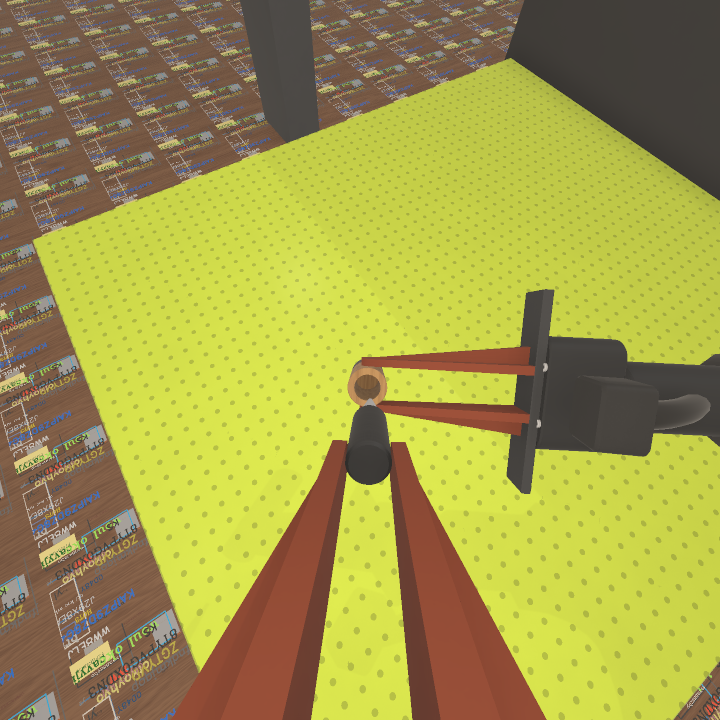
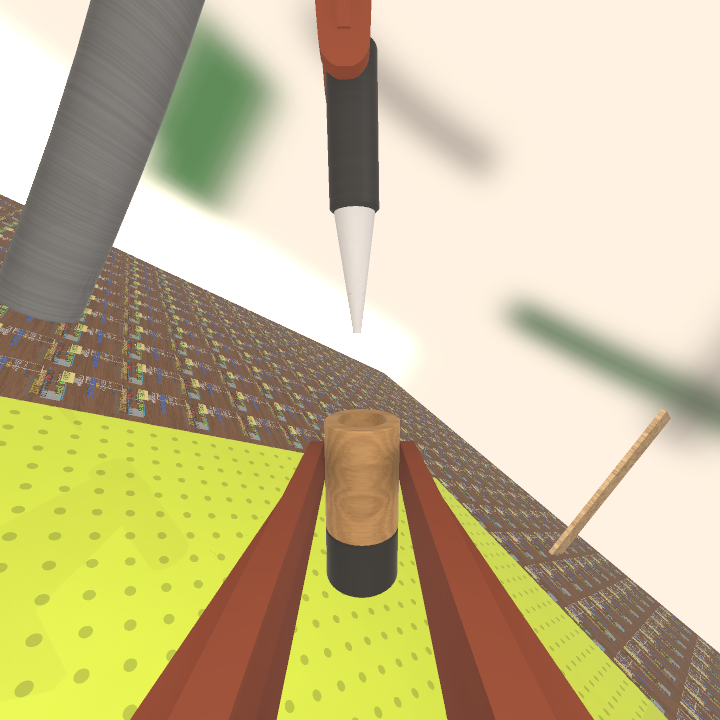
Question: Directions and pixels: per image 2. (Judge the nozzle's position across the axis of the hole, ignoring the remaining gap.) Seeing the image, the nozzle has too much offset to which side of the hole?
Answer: The left

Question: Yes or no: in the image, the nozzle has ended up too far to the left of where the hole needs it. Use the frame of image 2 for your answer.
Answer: Yes

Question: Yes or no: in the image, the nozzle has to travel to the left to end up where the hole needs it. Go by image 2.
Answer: No

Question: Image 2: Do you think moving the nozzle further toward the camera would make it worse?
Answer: Yes

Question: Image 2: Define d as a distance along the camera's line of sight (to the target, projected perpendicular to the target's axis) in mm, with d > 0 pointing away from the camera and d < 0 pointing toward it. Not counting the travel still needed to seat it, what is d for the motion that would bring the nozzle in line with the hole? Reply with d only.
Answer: 1.5
